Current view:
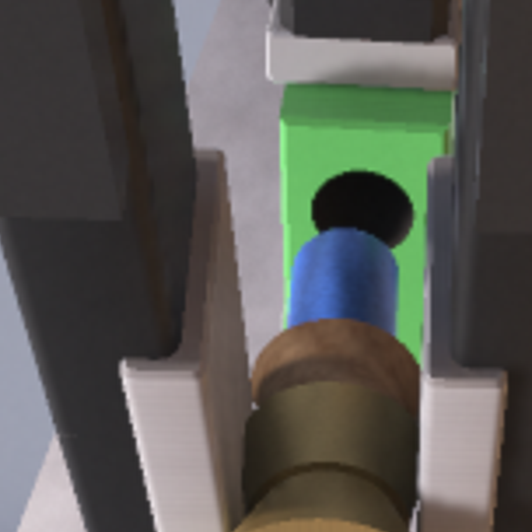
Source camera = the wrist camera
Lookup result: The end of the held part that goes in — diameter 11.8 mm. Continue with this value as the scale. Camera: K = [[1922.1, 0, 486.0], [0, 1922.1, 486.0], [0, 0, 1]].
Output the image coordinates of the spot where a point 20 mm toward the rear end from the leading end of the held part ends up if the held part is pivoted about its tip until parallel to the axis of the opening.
(330, 387)
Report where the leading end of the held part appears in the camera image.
(346, 270)
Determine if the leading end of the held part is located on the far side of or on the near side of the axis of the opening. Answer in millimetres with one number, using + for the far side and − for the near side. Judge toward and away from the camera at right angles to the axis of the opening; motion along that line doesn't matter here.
-7.6
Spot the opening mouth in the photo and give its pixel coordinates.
(362, 213)
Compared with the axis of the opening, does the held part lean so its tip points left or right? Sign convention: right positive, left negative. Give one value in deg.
-2
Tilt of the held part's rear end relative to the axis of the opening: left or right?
Right
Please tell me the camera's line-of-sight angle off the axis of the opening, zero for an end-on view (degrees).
35°
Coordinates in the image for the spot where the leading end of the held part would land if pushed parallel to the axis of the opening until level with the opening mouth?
(361, 160)
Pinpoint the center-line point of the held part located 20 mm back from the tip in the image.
(337, 384)
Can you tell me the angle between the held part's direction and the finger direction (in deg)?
71°
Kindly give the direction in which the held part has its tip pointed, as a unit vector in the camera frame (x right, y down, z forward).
[-0.01, -0.67, 0.74]
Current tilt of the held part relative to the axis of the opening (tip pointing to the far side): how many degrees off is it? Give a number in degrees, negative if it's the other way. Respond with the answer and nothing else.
1
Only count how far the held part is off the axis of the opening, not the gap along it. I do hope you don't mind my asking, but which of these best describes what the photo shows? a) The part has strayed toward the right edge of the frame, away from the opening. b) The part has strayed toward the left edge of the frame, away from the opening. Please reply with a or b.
b
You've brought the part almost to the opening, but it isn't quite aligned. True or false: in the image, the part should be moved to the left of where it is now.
False
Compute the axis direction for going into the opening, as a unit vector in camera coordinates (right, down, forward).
[0.03, -0.68, 0.73]
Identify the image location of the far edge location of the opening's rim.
(356, 255)
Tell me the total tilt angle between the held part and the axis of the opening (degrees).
2°
